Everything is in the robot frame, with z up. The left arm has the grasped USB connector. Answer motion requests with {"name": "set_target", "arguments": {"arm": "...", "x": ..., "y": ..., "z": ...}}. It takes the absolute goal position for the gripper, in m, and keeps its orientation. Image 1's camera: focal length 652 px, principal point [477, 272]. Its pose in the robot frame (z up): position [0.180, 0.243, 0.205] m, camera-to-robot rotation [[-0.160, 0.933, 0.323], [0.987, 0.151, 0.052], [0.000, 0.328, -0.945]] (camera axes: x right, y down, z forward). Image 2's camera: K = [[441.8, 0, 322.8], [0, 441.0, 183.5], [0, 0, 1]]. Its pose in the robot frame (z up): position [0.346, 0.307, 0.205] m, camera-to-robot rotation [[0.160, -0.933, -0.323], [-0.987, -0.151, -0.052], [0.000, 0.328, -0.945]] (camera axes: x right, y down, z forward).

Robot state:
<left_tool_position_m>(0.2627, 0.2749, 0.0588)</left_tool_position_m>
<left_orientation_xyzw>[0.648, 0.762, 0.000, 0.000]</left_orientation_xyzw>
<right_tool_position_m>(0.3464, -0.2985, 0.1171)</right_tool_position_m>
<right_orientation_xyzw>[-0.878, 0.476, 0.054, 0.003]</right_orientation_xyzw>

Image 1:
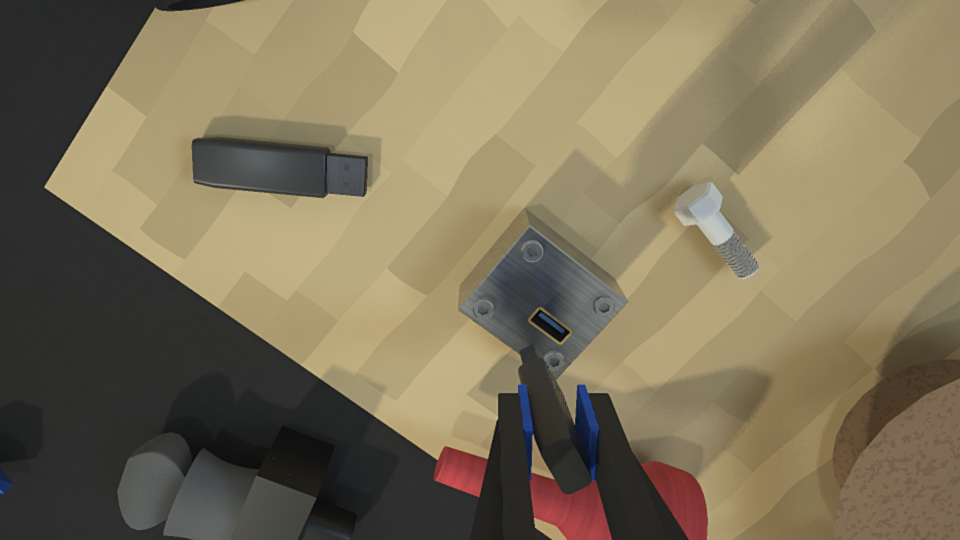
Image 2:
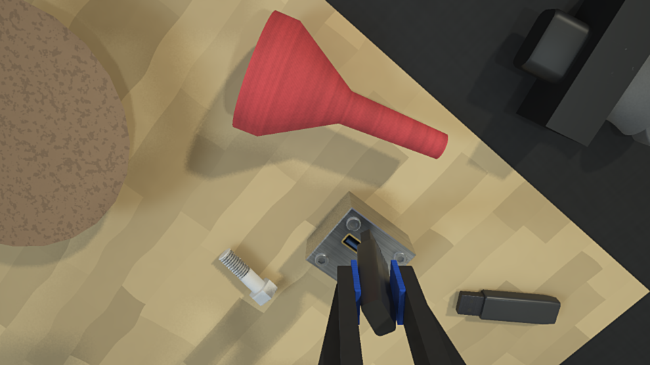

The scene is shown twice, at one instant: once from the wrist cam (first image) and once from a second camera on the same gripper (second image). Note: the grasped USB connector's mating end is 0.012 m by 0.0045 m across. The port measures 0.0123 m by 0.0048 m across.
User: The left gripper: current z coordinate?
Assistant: 0.0588 m

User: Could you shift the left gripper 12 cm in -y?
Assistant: {"name": "set_target", "arguments": {"arm": "left", "x": 0.2627, "y": 0.1549, "z": 0.0588}}
